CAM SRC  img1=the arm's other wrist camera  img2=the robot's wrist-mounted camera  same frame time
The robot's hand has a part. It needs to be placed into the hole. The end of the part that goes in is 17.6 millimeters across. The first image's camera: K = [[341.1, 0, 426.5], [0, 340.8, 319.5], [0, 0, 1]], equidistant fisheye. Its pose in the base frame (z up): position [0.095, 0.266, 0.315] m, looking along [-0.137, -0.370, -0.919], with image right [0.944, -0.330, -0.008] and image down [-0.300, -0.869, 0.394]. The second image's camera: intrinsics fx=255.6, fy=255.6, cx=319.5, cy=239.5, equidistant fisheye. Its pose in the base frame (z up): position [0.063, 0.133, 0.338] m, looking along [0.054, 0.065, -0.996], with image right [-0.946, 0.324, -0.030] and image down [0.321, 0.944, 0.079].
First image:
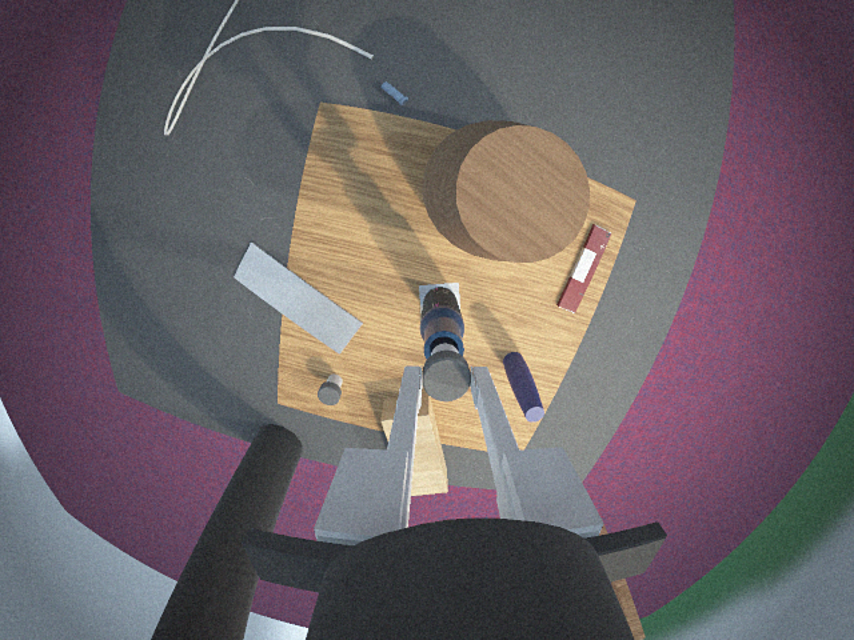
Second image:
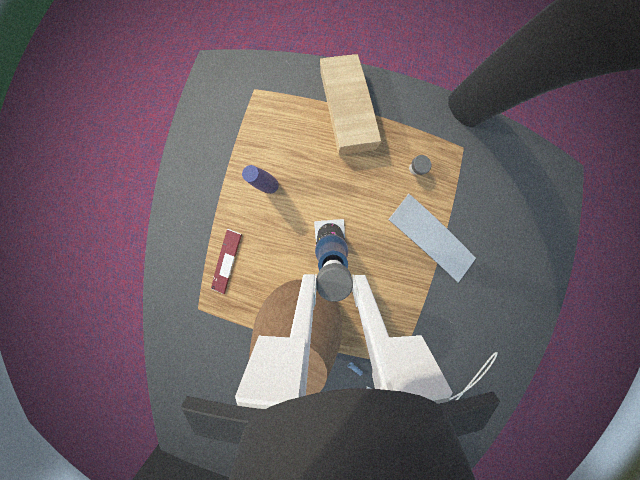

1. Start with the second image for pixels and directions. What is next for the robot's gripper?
It's lined up and straight, so guide it straight in.
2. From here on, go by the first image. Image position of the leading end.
[444, 356]
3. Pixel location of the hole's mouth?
[443, 350]
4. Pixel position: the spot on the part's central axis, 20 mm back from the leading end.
[445, 370]
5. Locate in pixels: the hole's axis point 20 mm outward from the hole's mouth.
[444, 363]
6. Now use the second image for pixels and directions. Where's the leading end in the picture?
[333, 269]
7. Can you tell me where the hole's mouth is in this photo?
[333, 265]
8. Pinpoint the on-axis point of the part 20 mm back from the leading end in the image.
[334, 278]
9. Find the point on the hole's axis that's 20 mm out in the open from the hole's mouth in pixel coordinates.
[334, 273]
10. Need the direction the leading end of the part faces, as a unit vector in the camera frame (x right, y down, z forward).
[0.02, -0.21, 0.98]
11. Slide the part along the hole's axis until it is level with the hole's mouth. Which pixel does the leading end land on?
[332, 265]
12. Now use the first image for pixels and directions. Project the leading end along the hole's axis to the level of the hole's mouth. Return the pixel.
[444, 350]
